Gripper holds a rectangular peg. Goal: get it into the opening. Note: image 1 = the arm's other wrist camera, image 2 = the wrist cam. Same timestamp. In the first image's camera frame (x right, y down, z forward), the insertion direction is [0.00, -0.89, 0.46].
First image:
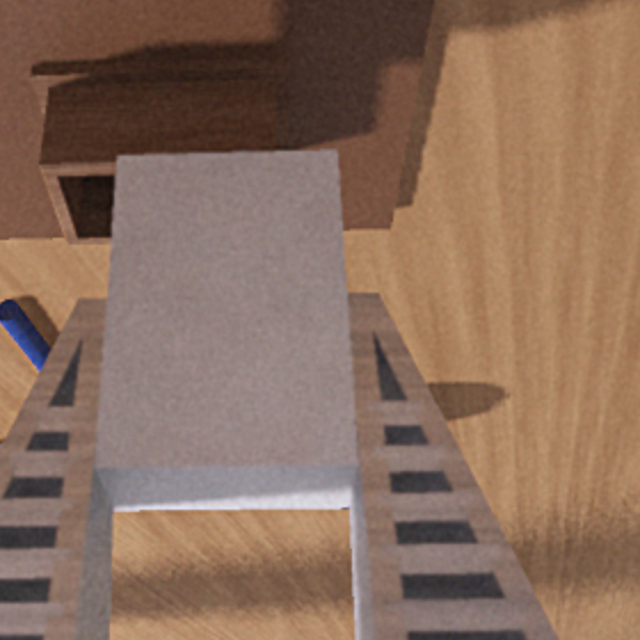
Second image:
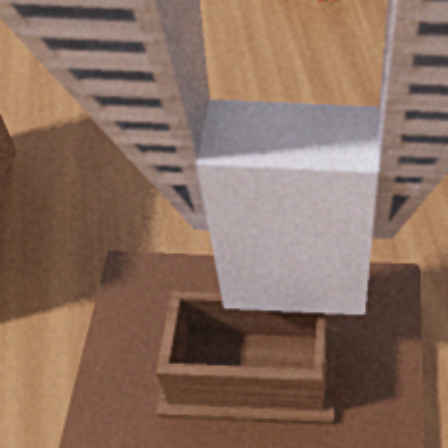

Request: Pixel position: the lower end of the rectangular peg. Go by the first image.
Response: (229, 188)
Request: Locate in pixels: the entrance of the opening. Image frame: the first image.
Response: (164, 206)
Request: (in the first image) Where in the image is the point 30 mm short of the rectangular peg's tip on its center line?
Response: (228, 408)
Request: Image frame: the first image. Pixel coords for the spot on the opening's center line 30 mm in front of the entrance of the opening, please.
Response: (156, 407)
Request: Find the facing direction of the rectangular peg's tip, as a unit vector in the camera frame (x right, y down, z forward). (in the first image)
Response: [0.00, -0.89, 0.46]
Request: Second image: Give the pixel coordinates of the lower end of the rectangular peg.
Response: (296, 281)
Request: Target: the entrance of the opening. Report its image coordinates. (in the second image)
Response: (245, 333)
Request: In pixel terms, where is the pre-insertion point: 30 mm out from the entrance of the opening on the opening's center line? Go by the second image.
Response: (230, 236)
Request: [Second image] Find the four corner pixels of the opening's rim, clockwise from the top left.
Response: (179, 298), (317, 304), (313, 369), (168, 363)
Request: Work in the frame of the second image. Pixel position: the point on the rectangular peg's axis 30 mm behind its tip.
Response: (292, 176)
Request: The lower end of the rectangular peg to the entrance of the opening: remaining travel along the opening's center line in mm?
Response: 4.5 mm
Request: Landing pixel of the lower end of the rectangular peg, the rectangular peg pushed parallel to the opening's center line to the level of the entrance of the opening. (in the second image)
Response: (297, 294)
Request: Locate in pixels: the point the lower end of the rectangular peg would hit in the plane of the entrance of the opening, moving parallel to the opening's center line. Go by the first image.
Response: (229, 159)
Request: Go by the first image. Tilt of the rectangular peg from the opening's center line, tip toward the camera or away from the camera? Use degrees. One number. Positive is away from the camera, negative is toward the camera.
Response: 0
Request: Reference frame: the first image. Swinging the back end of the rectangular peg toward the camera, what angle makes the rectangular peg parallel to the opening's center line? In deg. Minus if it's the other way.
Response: 0
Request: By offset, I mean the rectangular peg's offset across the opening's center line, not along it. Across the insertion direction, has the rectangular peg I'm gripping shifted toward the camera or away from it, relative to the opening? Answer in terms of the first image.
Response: It has shifted toward the camera.
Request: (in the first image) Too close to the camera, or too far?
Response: Too close.
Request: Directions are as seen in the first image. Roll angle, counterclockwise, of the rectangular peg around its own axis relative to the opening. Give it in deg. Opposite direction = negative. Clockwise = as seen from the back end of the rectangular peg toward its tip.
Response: 0
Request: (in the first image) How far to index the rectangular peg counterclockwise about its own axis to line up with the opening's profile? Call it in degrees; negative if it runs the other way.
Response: 0
